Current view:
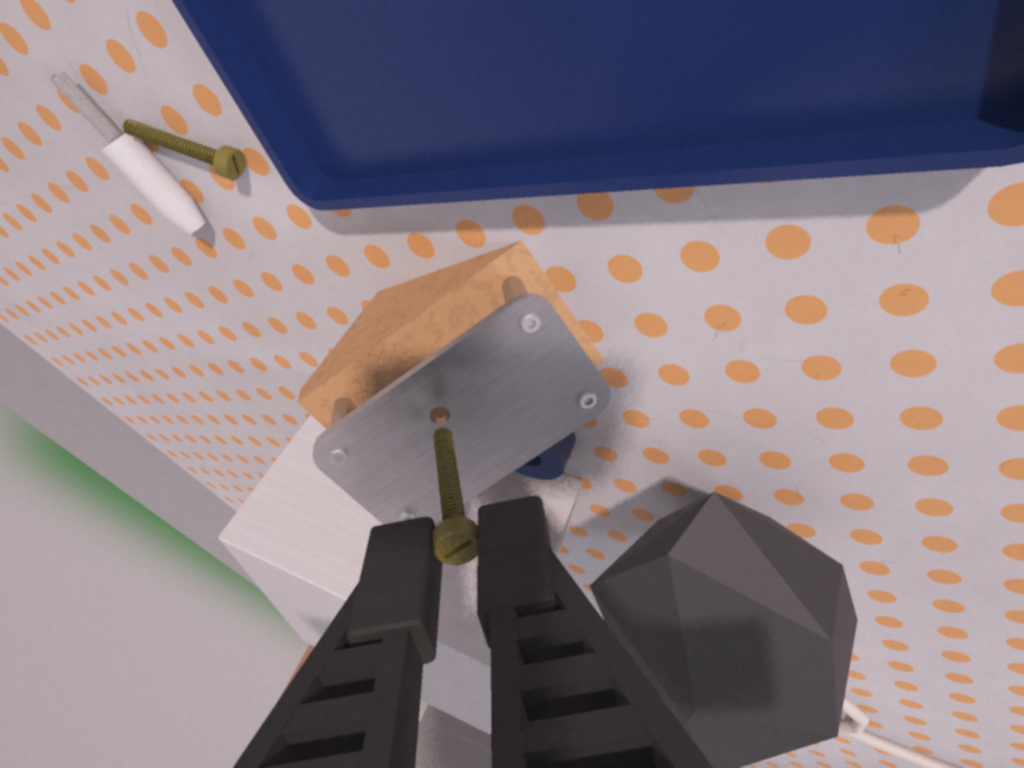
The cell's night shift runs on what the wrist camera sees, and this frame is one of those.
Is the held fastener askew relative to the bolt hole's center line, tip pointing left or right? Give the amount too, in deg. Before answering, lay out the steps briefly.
Tip at (442, 434)
30 mm back along its center line: (456, 537)
If it were straight, that would be at (457, 537)
The difference has a component of 0.4 px left
At about 6.23 px/mm, that's 0.4 / 6.23 = 0.1 mm
Its tail end leans asin(0.1 / 30) = 0° that way
=> 0 degrees
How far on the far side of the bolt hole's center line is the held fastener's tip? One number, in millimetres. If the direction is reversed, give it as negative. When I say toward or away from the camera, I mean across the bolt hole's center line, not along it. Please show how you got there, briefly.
Tip at (442, 434), bolt hole at (439, 415)
Gap along the axis ≈ 7.6 mm
Pushed straight in, it lands at (439, 414)
Its miss has a component of 0.5 px towards the camera
Scale that way ≈ 3.97 px/mm
Offset = 0.5 / 3.97 = 0.1 mm
=> -0.1
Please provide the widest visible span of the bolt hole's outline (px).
21 px
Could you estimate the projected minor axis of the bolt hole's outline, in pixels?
17 px
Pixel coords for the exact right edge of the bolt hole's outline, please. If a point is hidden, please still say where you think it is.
(450, 413)
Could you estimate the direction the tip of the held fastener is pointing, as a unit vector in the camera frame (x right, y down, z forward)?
[-0.17, -0.49, 0.86]
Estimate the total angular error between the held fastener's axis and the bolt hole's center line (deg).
0 degrees
